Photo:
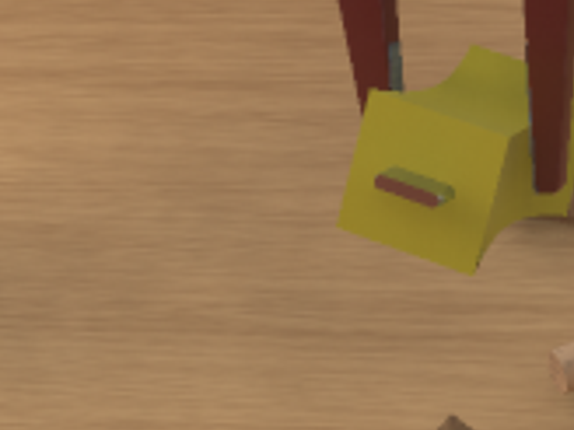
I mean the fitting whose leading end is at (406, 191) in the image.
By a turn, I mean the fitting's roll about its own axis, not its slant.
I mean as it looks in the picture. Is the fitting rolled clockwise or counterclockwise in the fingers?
clockwise
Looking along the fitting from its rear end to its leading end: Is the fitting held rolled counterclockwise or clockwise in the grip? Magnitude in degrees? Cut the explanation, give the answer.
counterclockwise, 18°
